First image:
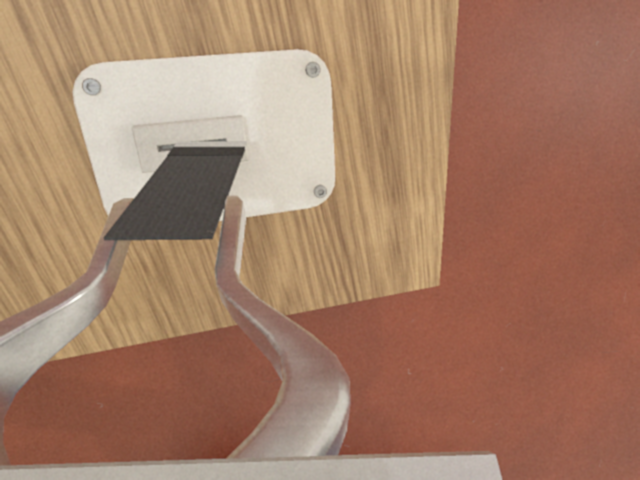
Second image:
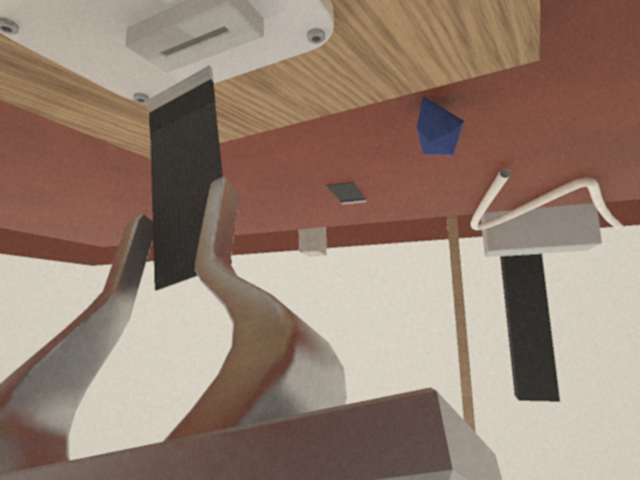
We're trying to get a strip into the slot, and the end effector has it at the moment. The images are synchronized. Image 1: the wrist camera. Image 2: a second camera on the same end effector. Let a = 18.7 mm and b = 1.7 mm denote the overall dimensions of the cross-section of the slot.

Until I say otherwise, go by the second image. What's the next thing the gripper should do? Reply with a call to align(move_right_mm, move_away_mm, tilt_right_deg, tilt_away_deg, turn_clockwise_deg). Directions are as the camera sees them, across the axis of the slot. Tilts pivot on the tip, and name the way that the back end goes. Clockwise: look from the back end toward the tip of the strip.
align(2.8, -4.9, -4, 15, -3)
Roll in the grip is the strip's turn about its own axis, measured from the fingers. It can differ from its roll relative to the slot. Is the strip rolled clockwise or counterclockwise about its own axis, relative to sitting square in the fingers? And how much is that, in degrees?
clockwise, 1°
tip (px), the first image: [212, 143]
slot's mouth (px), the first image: [192, 145]
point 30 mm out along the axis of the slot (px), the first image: [190, 172]
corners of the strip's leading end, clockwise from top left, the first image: [177, 141], [246, 141], [247, 144], [178, 145]
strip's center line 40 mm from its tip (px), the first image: [170, 216]
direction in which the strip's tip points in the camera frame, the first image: [-0.02, -0.53, 0.85]
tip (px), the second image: [179, 83]
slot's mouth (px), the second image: [193, 42]
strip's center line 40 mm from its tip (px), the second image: [189, 241]
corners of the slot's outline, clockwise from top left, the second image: [160, 53], [224, 27], [229, 31], [166, 57]
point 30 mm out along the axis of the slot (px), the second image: [190, 170]
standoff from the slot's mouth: 7.7 mm
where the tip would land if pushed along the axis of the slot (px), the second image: [180, 53]
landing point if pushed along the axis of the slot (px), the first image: [211, 137]
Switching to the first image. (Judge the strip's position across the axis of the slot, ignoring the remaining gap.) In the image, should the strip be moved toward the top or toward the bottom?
Bottom
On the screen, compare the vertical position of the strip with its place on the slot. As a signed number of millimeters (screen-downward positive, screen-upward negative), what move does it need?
+1.8 mm
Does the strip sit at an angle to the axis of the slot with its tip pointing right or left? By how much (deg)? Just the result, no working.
right, 13°
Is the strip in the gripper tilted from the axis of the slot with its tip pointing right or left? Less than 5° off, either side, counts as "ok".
right
